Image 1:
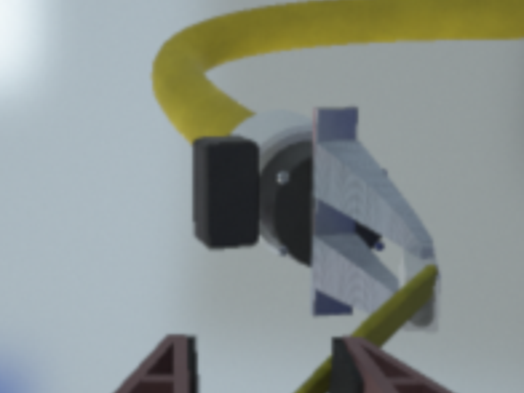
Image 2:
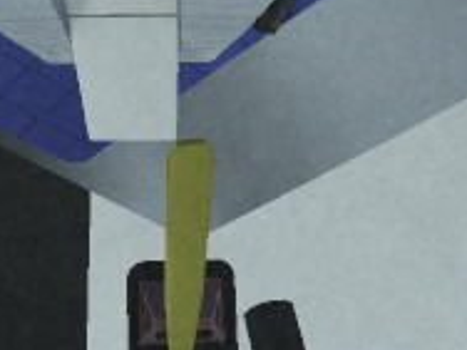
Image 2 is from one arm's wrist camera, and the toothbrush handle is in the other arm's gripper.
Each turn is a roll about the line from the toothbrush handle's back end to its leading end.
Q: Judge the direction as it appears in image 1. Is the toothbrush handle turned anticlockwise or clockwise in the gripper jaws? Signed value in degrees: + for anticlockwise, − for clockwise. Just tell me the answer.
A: -8

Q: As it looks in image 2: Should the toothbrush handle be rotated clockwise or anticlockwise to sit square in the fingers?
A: Clockwise
